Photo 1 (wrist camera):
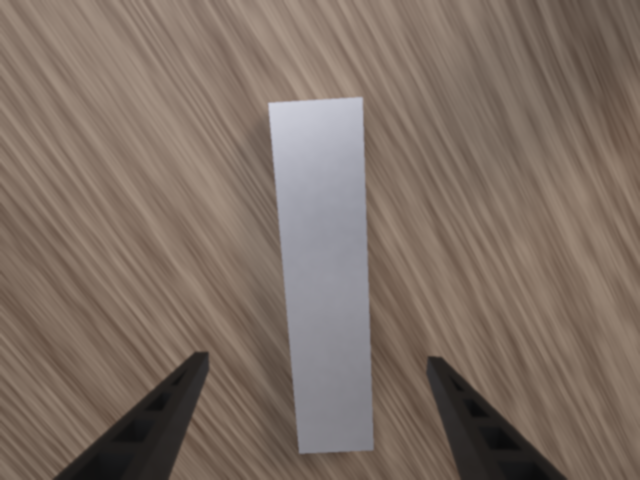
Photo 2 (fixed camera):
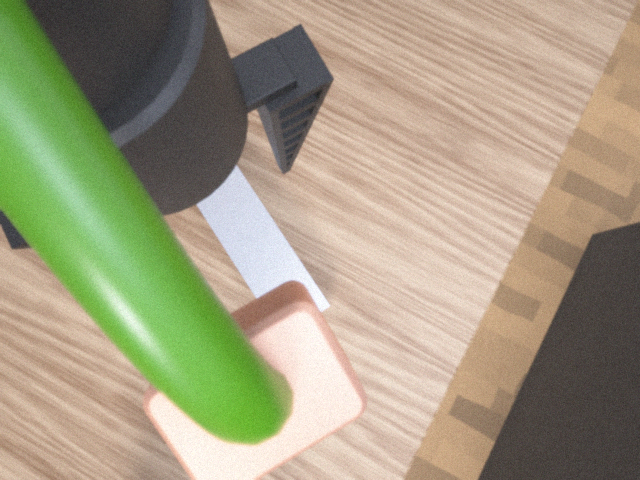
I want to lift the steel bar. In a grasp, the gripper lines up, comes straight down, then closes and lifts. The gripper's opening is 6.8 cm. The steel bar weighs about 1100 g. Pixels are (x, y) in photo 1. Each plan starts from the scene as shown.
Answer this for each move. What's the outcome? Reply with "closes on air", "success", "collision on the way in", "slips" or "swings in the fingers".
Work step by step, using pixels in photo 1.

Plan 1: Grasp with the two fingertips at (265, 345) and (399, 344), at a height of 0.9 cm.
Way in: clear.
The fingers overlap it by 1.2 cm from their tips.
Width at the pads: 3.8 cm
Once gripped, the pads press on it head-on.
Weight: about 1100 g
Center of mass: (326, 287), 3.2 cm horizontally from the middle of where it's gripped
That's more twist than the pads can resist.
Answer: swings in the fingers

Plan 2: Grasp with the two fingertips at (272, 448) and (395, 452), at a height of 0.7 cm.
Way in: clear.
Between the pads: nothing. They close 0.7 cm to the side of it.
Answer: closes on air
